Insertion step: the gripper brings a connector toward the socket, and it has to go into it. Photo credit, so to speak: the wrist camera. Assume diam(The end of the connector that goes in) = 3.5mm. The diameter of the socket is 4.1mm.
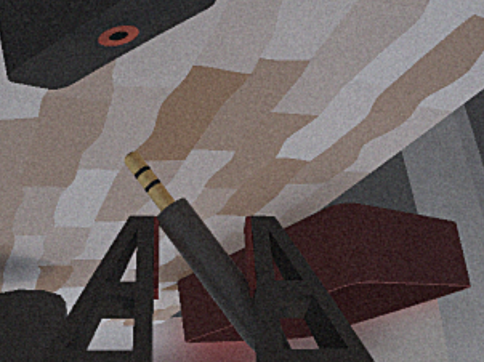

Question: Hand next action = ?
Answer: Tilt the connector's back end 21.5° to the left and 5.9° further from the camera, pivoting on its tip. Shift the connector 3.8 mm to the right and 3.6 mm nearer to the camera. Then slide it straight in.
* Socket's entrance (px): (118, 35)
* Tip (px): (129, 155)
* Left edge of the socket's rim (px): (108, 38)
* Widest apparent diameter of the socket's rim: 20 px
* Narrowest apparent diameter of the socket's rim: 9 px
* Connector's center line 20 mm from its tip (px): (188, 233)
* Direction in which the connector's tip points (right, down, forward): [-0.58, -0.79, 0.18]
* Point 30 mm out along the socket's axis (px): (154, 172)
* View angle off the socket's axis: 63.7°
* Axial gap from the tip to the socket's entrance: 24.5 mm
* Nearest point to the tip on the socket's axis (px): (147, 145)
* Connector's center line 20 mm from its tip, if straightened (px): (154, 252)
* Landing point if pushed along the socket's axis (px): (102, 47)
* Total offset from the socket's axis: 5.2 mm
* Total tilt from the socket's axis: 22.2°
